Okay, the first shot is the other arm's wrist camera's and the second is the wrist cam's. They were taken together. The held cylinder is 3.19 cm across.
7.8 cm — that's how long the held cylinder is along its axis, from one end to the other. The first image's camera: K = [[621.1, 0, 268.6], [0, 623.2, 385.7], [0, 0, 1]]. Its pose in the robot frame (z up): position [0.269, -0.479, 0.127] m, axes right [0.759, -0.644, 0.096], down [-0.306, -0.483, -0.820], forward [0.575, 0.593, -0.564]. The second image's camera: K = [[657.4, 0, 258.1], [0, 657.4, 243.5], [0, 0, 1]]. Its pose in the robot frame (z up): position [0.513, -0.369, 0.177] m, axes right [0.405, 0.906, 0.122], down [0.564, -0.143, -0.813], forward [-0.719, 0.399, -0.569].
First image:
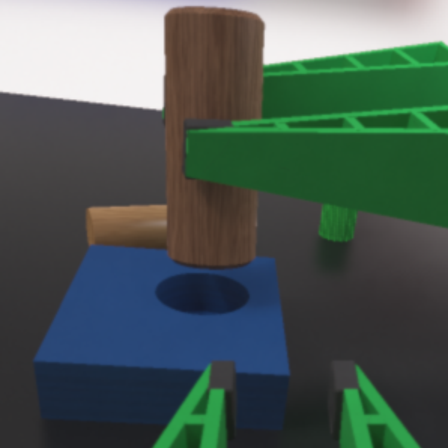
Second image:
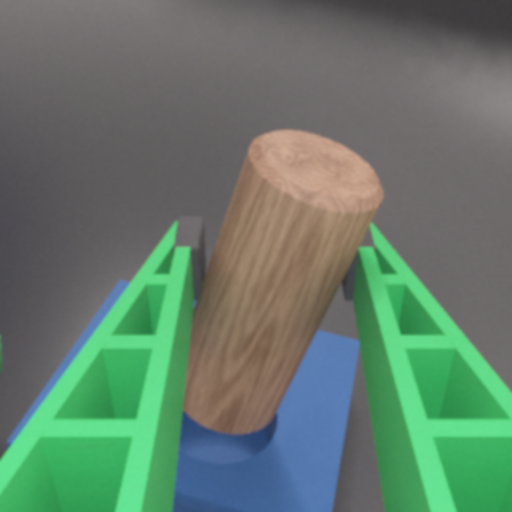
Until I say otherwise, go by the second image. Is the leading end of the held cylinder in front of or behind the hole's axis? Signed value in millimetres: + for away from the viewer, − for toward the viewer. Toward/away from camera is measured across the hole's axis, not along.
-2.8

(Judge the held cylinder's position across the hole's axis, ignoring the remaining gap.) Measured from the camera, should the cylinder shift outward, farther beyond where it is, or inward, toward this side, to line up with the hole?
Outward

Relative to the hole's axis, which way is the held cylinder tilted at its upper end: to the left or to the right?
Right

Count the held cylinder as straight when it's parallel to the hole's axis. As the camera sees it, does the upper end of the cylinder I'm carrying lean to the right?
Yes
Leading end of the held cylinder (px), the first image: (211, 260)
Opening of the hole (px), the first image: (202, 292)
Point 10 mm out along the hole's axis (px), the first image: (203, 267)
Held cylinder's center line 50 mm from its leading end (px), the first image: (213, 110)
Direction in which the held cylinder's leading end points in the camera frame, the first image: [-0.05, 0.91, 0.41]
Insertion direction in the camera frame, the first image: [-0.10, 0.82, 0.56]
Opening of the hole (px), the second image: (219, 413)
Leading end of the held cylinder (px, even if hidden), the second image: (223, 392)
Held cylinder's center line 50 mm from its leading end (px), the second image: (279, 258)
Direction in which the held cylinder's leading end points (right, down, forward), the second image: [-0.30, 0.78, 0.55]
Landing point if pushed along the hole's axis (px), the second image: (219, 421)
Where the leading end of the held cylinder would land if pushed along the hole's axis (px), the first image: (210, 292)
